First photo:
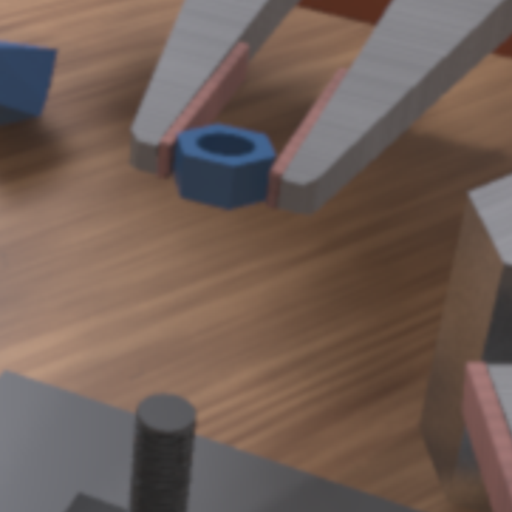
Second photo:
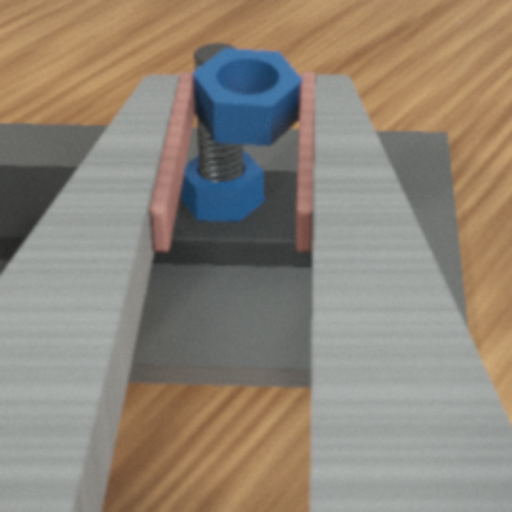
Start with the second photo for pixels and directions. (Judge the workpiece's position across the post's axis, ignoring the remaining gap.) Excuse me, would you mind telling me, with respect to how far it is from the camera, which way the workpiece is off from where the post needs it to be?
Too near the camera
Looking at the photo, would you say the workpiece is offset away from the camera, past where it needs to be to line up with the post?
No
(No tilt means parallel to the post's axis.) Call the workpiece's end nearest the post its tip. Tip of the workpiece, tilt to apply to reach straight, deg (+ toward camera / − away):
8°
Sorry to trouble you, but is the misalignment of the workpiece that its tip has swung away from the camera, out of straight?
Yes
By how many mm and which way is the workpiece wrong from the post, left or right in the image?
4.2 mm right
